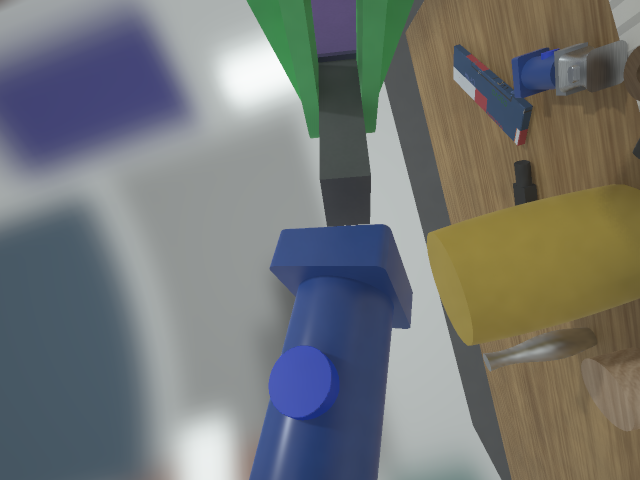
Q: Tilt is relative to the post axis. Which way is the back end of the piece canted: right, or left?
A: It's canted left.
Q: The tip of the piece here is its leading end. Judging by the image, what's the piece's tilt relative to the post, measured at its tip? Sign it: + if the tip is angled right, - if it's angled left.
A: 12°
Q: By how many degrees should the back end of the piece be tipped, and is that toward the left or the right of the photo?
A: 12°, toward the right.
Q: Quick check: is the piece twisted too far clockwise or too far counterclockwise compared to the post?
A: counterclockwise
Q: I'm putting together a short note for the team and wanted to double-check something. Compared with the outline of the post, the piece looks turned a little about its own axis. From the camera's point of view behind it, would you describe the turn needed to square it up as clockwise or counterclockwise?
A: Clockwise
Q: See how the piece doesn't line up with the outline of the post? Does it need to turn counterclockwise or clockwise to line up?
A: clockwise
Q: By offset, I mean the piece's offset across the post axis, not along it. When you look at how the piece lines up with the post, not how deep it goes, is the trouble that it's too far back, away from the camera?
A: Yes
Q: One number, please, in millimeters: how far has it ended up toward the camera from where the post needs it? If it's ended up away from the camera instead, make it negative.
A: -3.8 mm
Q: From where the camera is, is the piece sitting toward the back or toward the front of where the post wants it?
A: back
